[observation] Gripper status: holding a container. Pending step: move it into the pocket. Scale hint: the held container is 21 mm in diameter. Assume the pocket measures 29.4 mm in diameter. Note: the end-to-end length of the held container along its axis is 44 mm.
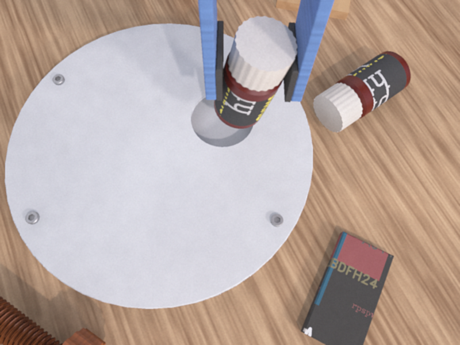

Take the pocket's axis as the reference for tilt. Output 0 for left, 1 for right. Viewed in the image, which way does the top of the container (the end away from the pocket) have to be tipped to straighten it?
0
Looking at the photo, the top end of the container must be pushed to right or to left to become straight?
left
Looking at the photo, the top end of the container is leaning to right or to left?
right
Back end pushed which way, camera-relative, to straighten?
Away from the camera.
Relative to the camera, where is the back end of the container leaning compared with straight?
Toward the camera
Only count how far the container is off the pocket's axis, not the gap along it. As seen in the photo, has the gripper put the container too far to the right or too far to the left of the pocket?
It has put it too far to the right.
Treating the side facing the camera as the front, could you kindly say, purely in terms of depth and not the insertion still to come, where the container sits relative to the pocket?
In front of it
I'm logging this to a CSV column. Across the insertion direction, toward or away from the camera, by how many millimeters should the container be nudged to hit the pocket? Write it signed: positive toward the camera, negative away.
-3
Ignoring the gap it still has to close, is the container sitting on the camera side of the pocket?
Yes
